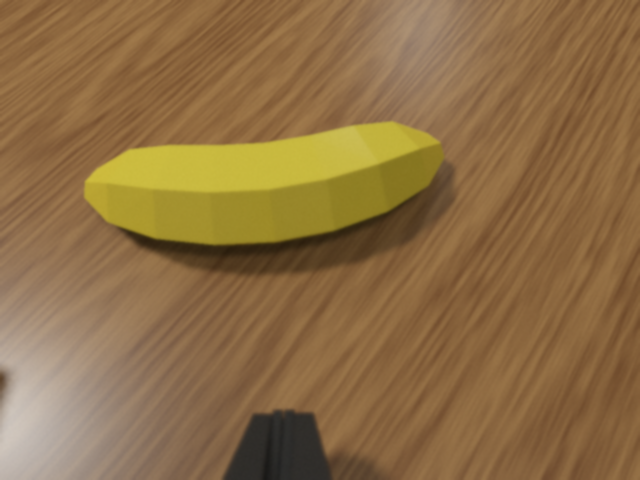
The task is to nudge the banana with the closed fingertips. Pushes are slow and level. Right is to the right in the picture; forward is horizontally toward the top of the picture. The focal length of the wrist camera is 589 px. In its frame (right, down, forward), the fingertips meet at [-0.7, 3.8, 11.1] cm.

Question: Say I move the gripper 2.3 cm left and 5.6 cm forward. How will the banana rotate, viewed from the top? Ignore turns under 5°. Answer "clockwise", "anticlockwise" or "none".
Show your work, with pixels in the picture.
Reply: The push goes from [285, 443] to [195, 199].
In the picture, it goes mostly up.
The center of mass is at [269, 186]. Projected to the push's height, it's at [268, 182].
The push's line passes left of the center of mass.
Pushing up, left of the center of mass, turns it clockwise.
Answer: clockwise

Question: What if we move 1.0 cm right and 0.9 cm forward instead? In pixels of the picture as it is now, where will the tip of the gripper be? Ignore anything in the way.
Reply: [340, 396]
